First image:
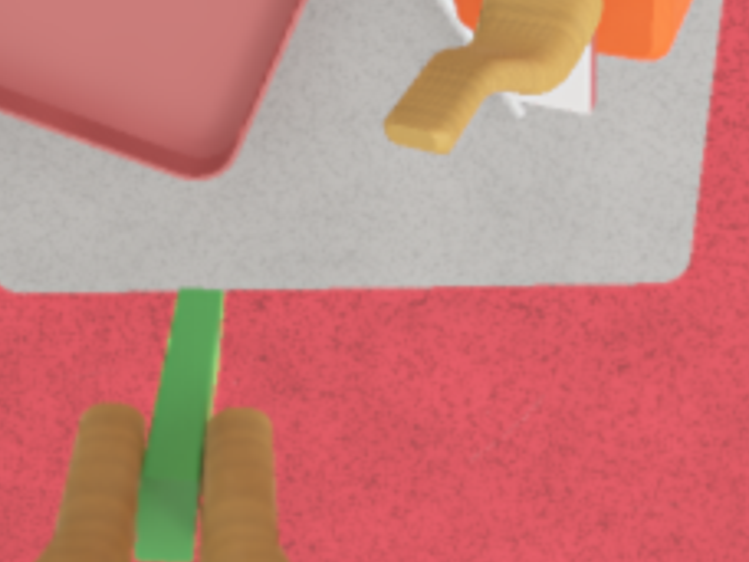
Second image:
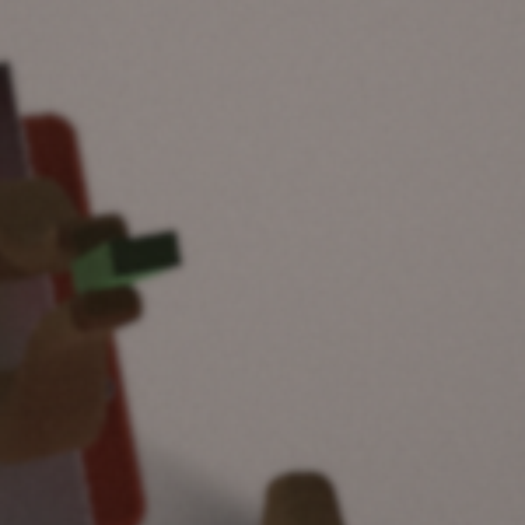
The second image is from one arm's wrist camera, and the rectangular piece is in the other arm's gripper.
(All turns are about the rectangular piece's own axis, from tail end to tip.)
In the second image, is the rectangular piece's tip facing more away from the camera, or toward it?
Toward
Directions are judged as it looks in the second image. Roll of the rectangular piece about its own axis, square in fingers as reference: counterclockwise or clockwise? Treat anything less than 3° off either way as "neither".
neither
